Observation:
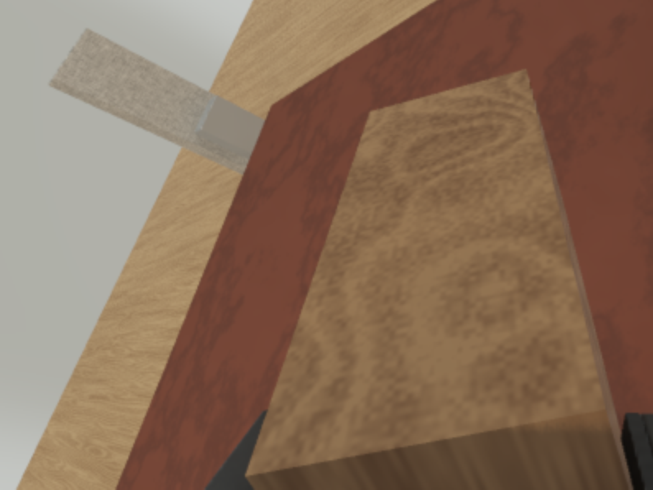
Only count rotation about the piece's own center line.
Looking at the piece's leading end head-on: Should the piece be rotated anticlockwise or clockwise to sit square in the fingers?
Anticlockwise
